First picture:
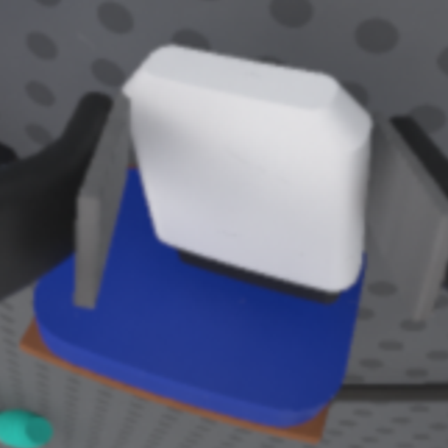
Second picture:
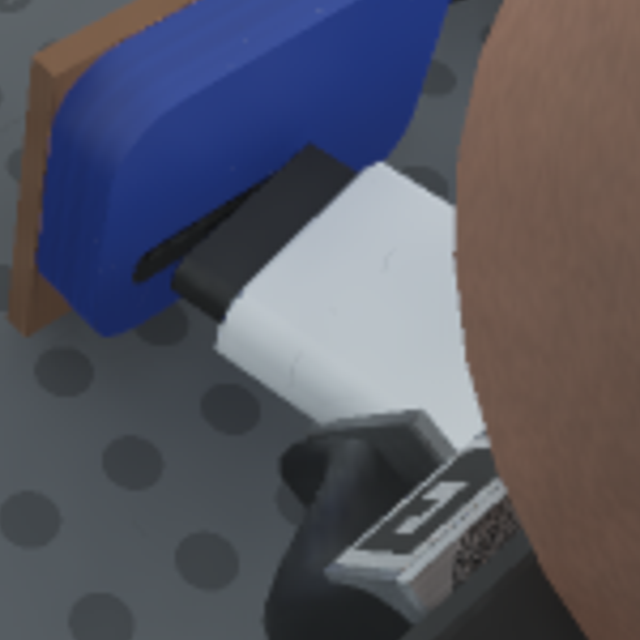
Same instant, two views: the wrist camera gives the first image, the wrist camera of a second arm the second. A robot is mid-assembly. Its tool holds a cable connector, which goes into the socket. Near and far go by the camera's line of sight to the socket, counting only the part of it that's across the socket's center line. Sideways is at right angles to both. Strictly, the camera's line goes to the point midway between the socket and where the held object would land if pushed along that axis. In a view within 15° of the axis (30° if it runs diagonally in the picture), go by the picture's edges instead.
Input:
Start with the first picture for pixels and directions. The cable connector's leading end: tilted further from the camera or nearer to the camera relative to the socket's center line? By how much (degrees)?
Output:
2° nearer
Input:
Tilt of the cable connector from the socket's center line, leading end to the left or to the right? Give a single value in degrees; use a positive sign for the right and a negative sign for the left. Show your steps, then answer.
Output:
Leading end at (258, 273)
30 mm back along its center line: (247, 171)
If it were straight, that would be at (287, 183)
The difference has a component of 42.0 px to the left
At about 6.37 px/mm, that's 42.0 / 6.37 = 6.6 mm
Its rear end leans asin(6.6 / 30) = 13° that way, so its leading end points to the right
Final answer: 13
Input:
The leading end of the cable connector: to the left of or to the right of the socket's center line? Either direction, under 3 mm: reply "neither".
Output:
neither
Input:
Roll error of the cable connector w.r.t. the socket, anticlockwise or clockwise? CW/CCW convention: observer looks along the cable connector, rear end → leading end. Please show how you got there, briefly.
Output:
Across its leading end, its midline runs from (181, 249) to (340, 294)
Matched to the socket, that would run from (176, 259) to (343, 283)
So it's rolled about 9° clockwise
Final answer: clockwise
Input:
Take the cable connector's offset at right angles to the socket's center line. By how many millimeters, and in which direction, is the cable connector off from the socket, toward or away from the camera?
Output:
5.8 mm toward the camera
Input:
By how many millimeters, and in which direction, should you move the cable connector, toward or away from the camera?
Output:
5.8 mm away from the camera
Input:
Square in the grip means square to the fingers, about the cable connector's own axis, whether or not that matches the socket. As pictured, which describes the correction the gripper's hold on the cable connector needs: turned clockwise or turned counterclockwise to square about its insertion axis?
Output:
It needs to be turned counterclockwise.
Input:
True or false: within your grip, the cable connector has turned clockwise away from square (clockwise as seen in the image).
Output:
True
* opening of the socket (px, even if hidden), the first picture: (251, 255)
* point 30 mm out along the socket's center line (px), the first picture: (277, 166)
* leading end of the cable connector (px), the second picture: (242, 212)
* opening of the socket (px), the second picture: (229, 214)
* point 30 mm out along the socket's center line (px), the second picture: (398, 375)
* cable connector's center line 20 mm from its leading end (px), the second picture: (378, 303)
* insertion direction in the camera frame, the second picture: [-0.60, -0.58, 0.55]
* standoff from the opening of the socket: 3.7 mm
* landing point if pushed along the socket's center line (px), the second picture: (222, 194)
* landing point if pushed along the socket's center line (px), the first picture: (255, 281)
